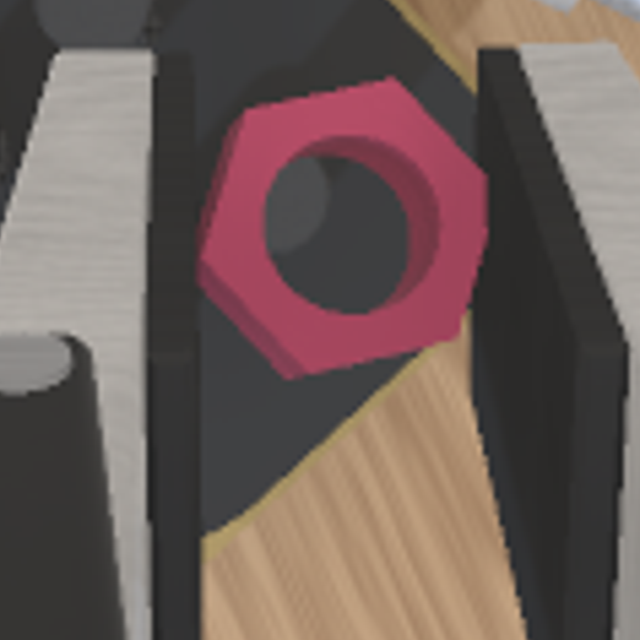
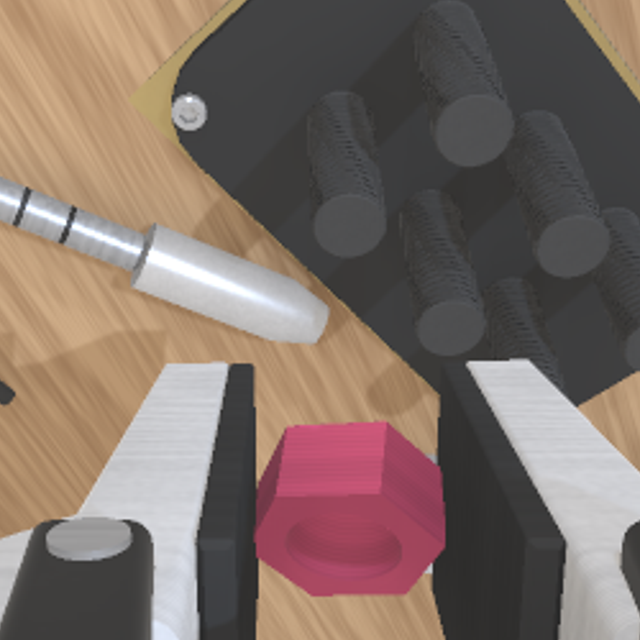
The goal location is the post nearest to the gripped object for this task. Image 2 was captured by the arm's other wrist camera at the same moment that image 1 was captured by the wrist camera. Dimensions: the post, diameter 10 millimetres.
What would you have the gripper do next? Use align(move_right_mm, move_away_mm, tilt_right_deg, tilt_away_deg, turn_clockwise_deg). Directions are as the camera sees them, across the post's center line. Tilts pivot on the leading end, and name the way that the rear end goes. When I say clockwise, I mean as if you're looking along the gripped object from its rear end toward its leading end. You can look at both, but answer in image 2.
align(1.8, 1.9, 8, -8, 0)
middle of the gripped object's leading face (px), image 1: x=326, y=239
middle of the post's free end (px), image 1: x=273, y=195
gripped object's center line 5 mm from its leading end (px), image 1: x=341, y=230
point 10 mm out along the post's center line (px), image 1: x=277, y=197
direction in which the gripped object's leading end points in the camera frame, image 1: [-0.12, 0.15, 0.98]
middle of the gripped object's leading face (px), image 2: x=351, y=475
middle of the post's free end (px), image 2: x=349, y=227
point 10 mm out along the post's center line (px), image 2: x=352, y=269
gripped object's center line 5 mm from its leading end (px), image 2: x=346, y=517
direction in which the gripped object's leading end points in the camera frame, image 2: [0.15, -0.76, 0.63]
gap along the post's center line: 48.6 mm
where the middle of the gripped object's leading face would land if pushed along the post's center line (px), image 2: x=334, y=216
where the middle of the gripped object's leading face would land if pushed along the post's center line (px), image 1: x=296, y=215
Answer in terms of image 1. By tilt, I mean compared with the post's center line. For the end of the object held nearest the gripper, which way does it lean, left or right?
right
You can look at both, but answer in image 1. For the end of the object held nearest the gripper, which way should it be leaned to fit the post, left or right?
left
